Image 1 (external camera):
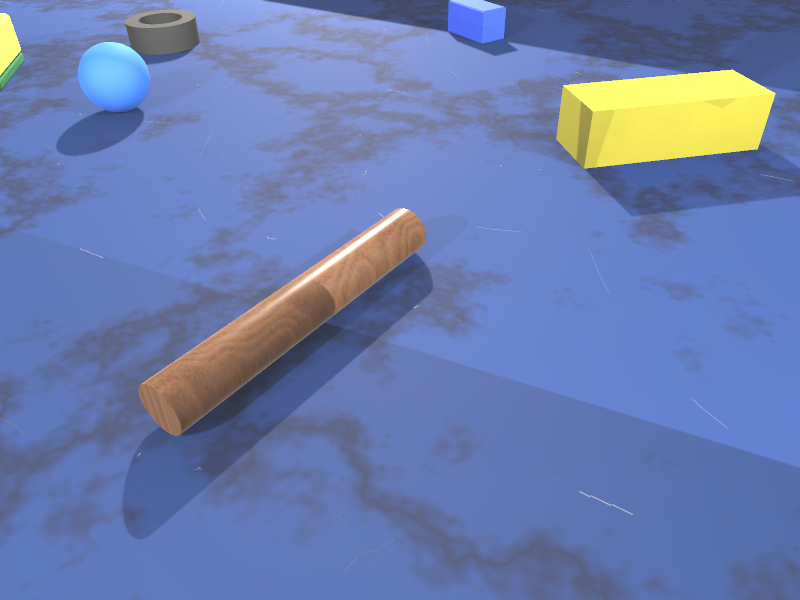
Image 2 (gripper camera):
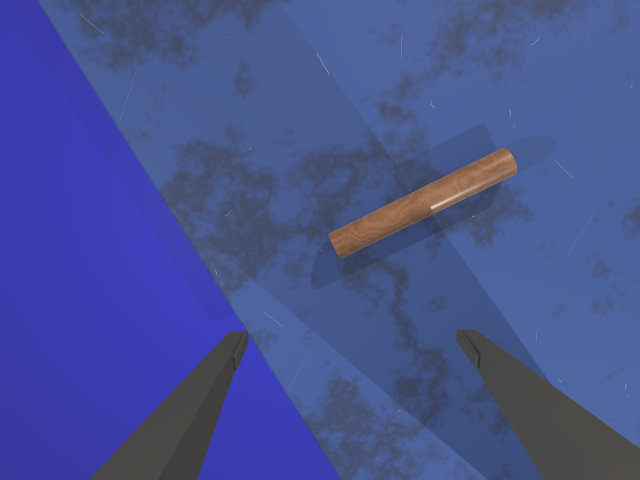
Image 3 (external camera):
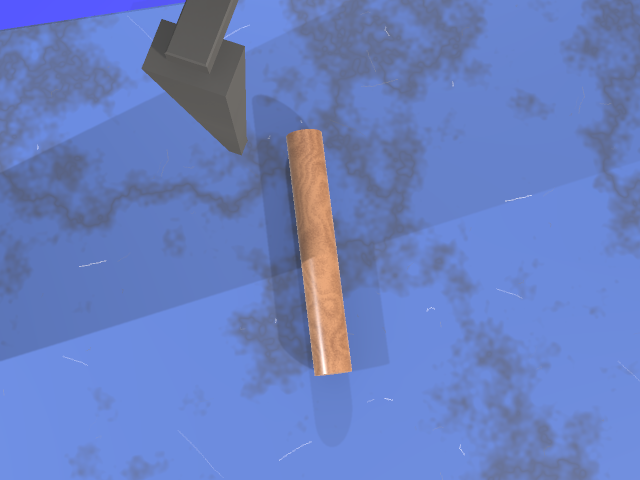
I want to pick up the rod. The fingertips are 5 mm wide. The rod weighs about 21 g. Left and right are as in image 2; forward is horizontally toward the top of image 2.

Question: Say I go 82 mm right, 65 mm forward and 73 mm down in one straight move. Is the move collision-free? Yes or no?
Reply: Yes
